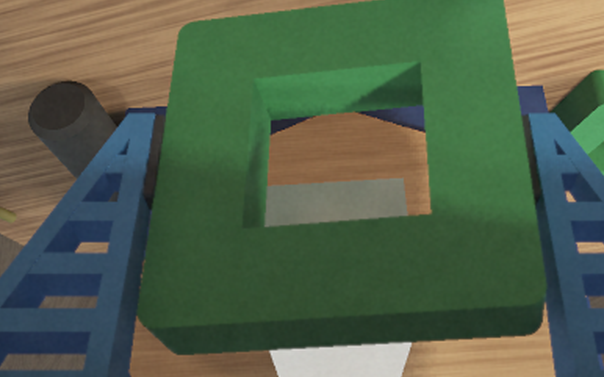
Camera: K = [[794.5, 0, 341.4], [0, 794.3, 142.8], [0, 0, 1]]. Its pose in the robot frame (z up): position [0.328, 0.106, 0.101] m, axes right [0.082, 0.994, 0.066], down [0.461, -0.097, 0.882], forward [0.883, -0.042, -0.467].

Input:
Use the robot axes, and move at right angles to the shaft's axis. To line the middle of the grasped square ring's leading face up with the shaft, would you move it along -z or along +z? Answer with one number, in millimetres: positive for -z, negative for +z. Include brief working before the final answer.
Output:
Move right ≈ -1.8 mm, along [0.08, 0.99, 0.07]
Move to the far side ≈ -6.0 mm, along [0.01, 0.07, -1.00]
z: -1.8 × 0.07 + -6.0 × -1.0 = 5.9 mm
Final answer: -5.9
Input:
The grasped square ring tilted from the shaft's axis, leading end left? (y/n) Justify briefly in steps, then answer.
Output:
Leading end at (348, 180)
10 mm back along its center line: (336, 145)
If it were straight, that would be at (348, 150)
The difference has a component of 11.7 px left
At about 6.99 px/mm, that's 11.7 / 6.99 = 1.7 mm
Its tail end leans asin(1.7 / 10) = 10° that way, so its leading end points right
Final answer: No
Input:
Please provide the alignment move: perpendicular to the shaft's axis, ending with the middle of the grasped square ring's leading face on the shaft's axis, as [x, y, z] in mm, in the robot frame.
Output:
[-0.2, -2.2, 5.8]
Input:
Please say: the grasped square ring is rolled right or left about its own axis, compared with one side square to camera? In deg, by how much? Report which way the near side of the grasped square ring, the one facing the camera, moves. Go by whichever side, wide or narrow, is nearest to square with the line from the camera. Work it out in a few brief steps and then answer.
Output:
Across its leading end, its midline runs from (185, 194) to (520, 165)
Square to the camera, that would run from (185, 232) to (509, 128)
So it's rolled about 15° left
Final answer: 15° left
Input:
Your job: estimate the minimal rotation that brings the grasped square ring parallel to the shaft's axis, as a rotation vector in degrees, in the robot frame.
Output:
[0, 6, -9]
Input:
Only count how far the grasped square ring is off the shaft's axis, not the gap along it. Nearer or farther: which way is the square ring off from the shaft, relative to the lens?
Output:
Farther
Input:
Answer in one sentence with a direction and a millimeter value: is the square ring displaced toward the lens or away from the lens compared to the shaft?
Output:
It is displaced 6.0 mm away from the lens.
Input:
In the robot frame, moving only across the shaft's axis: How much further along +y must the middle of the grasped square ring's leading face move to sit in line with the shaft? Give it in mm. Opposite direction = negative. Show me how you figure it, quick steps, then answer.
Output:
Move right ≈ -1.8 mm, along [0.08, 0.99, 0.07]
Move to the far side ≈ -6.0 mm, along [0.01, 0.07, -1.00]
y: -1.8 × 0.99 + -6.0 × 0.07 = -2.2 mm
Final answer: -2.2
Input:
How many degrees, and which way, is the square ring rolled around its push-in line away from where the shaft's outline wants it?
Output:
3° clockwise.
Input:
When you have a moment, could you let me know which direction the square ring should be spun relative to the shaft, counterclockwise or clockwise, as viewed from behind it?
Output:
Counterclockwise
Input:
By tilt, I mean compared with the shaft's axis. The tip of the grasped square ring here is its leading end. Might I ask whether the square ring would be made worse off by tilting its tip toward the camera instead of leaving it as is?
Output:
Yes
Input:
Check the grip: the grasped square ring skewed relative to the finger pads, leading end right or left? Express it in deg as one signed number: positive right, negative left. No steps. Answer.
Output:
+10
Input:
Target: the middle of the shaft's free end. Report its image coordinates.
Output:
(336, 250)
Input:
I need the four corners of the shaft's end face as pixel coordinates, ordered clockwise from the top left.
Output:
(259, 186), (403, 177), (419, 319), (262, 329)
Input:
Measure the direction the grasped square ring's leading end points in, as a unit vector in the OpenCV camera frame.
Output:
[0.17, 0.54, 0.83]
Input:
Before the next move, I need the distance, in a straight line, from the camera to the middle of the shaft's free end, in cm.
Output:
13.3 cm
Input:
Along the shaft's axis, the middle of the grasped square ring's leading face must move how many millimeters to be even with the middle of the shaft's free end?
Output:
14.5 mm
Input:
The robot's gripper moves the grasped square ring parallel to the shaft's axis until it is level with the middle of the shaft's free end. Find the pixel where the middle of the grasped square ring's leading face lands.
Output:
(347, 216)
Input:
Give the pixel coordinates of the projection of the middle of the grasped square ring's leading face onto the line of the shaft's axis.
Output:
(335, 216)
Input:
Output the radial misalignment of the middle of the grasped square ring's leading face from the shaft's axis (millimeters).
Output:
6.3
